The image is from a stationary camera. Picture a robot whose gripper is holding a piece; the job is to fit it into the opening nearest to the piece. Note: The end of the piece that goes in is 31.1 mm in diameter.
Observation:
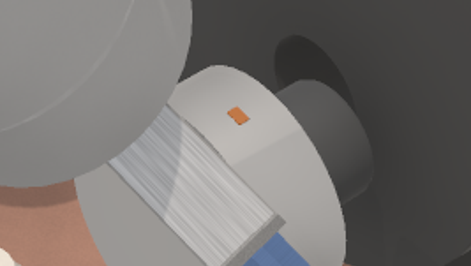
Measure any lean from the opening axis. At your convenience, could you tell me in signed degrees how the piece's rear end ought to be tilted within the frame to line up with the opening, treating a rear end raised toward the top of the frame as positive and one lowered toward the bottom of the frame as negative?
+2°
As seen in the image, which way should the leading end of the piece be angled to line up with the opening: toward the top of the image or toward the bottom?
bottom
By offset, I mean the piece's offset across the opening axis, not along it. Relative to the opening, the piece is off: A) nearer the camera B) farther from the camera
A
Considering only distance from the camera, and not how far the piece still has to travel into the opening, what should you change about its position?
Move it farther from the camera
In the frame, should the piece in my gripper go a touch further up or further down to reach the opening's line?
up
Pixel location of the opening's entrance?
(315, 94)
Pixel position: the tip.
(333, 134)
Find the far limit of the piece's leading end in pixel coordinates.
(308, 147)
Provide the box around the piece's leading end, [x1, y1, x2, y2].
[293, 80, 373, 188]
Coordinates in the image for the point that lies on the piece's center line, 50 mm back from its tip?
(168, 233)
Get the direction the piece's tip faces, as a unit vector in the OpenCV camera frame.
[0.79, -0.47, 0.40]
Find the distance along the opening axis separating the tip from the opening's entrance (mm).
3 mm
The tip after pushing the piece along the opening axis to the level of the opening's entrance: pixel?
(341, 130)
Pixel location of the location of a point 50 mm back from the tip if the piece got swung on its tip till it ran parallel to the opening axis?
(166, 225)
